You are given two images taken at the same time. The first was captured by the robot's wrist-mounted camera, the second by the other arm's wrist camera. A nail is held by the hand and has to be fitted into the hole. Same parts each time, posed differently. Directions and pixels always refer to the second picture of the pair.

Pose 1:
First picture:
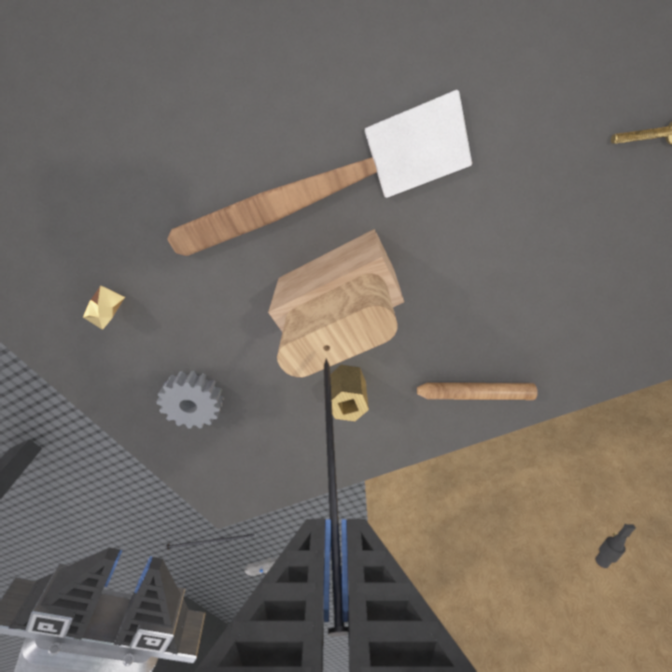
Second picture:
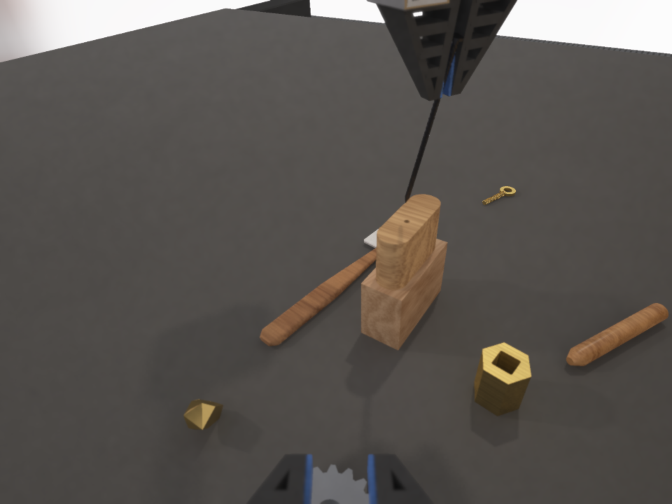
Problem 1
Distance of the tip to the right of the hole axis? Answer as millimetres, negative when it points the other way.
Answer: -1.2
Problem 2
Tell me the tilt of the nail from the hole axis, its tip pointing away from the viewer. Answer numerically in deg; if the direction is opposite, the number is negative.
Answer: 8.4
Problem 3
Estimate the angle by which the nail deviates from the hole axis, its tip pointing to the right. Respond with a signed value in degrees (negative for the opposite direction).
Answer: -10.1
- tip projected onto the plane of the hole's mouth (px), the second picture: (404, 219)

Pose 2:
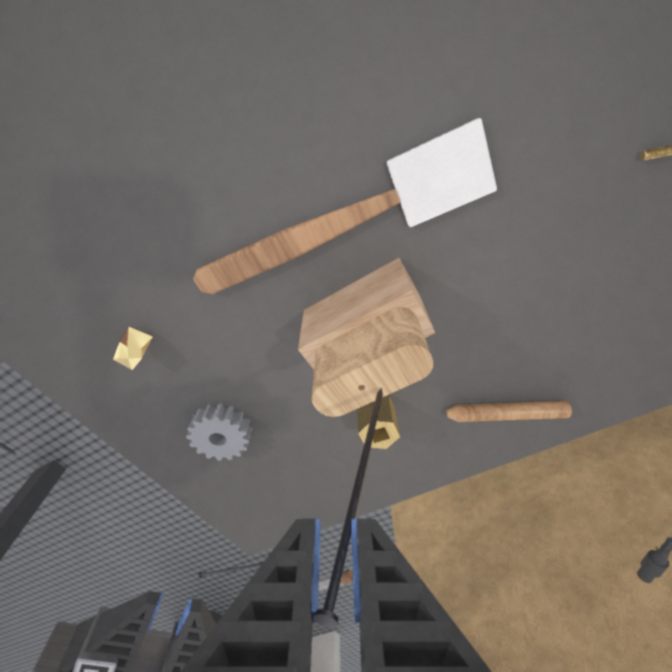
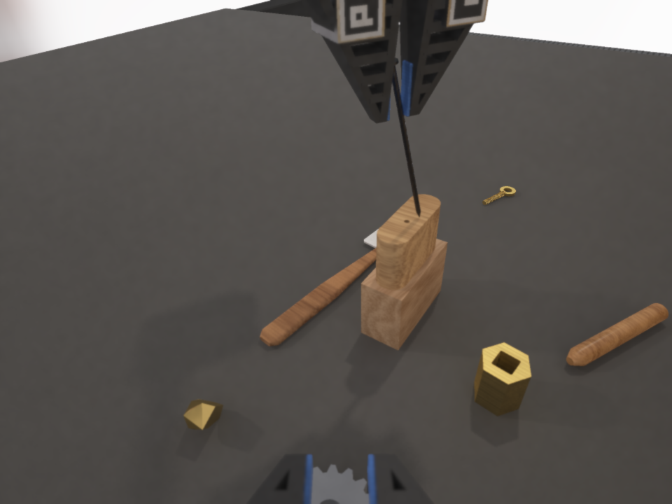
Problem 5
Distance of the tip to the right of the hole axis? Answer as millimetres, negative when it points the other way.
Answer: 6.0
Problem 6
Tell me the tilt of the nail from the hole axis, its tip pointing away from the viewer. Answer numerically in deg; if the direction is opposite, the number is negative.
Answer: 7.8
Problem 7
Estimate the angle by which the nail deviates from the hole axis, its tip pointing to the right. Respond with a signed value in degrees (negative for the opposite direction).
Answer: 11.7
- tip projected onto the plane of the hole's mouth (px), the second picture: (419, 217)

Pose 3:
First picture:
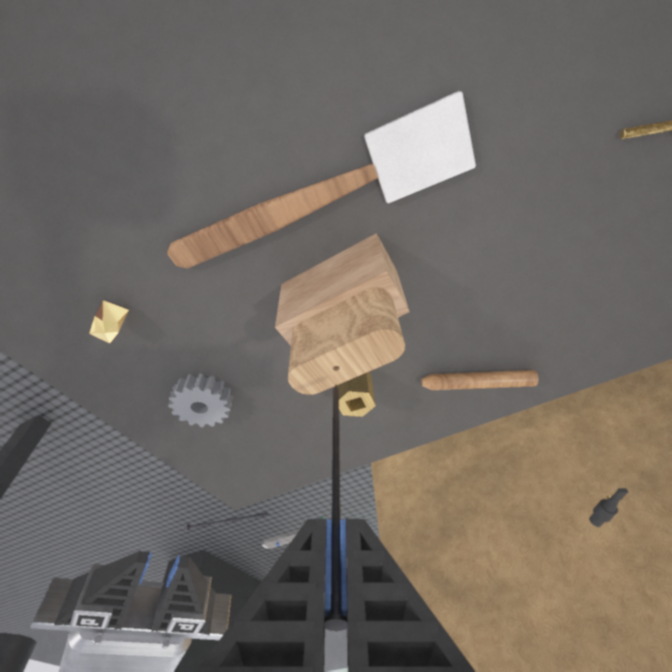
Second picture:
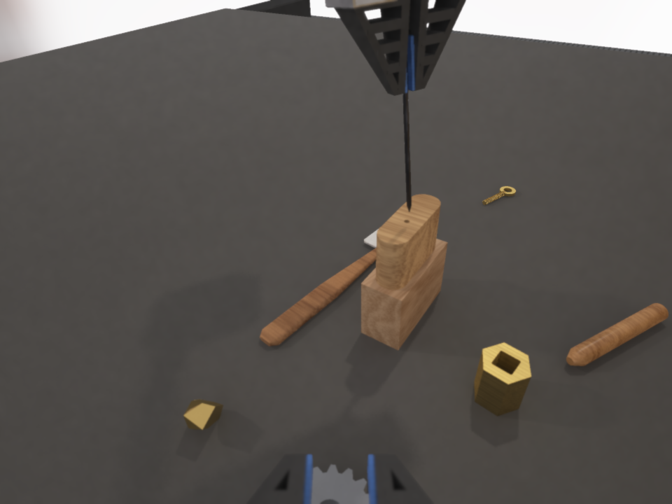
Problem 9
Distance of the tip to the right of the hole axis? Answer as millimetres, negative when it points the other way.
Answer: 0.9
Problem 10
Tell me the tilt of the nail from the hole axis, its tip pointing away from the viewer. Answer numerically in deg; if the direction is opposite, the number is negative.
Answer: -4.6
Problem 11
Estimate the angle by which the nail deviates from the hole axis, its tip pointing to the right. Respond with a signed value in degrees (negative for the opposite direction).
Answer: 5.4
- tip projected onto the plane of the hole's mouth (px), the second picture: (408, 223)

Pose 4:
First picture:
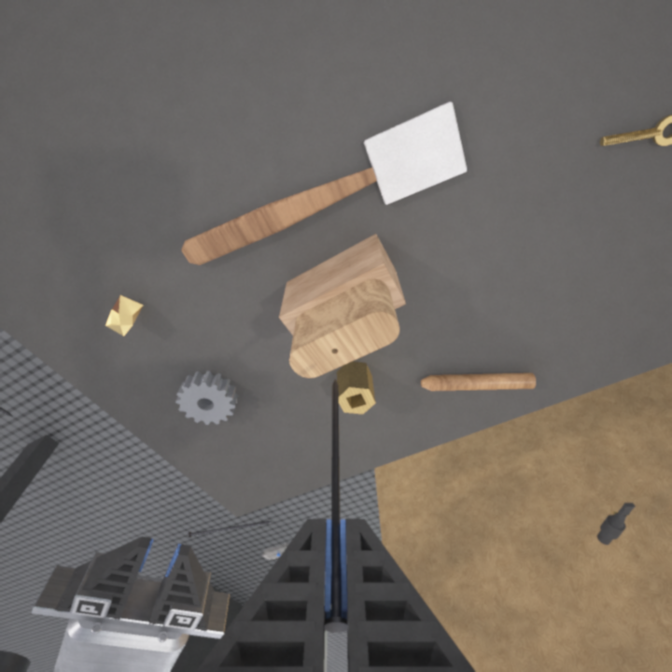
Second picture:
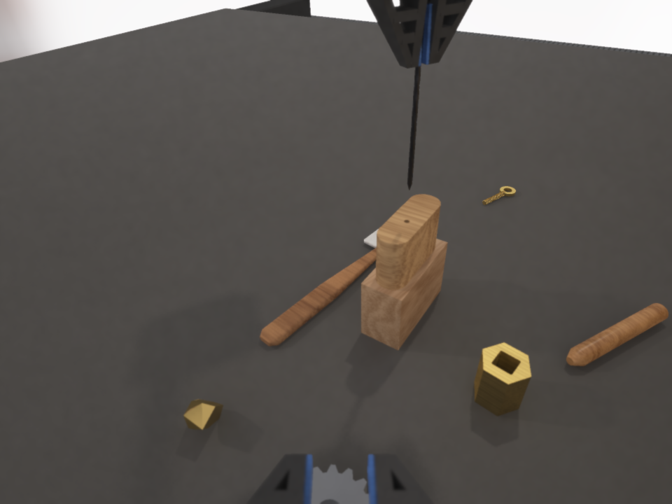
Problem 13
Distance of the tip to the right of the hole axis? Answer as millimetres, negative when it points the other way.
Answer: 0.1
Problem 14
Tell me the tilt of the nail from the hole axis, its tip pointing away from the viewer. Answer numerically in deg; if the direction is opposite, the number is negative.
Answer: 0.0
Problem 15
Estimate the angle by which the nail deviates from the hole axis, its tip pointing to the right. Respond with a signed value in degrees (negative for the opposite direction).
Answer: 0.0
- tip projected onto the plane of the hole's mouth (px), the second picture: (406, 221)
